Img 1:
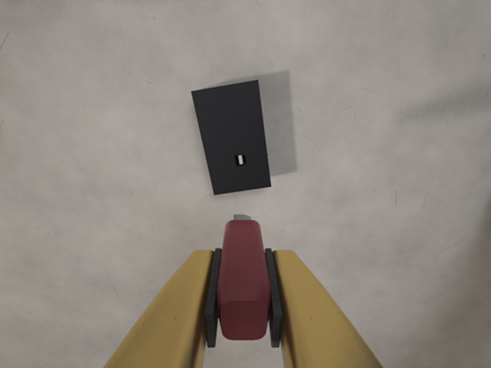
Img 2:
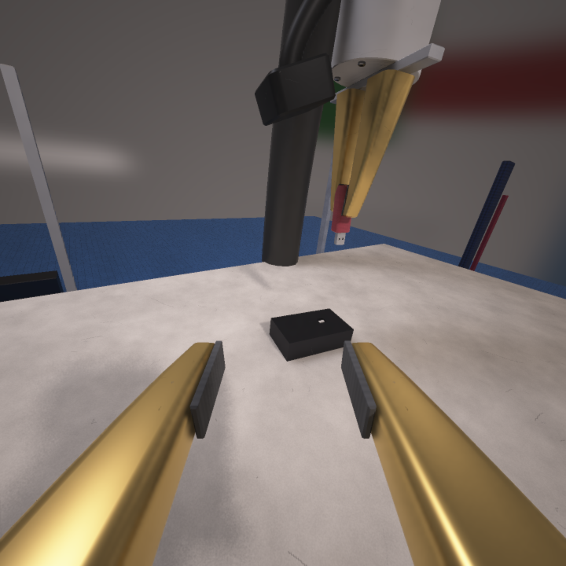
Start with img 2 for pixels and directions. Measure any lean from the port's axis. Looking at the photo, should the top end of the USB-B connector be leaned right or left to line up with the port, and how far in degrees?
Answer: Right, 4°
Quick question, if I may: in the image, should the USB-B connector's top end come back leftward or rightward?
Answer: It should come back 4° rightward.
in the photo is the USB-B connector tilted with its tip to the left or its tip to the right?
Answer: right
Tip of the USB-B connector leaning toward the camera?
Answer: No
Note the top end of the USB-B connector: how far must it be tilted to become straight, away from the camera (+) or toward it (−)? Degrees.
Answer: 2°
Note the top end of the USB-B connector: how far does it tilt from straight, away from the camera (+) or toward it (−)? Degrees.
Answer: -2°
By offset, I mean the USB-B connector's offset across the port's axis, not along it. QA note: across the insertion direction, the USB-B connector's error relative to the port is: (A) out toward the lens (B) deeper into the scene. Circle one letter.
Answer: B
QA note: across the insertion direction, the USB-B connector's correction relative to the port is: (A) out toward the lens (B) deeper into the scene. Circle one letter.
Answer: A
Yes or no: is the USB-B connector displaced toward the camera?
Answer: No
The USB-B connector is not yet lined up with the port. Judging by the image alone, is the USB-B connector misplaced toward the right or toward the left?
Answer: Toward the right
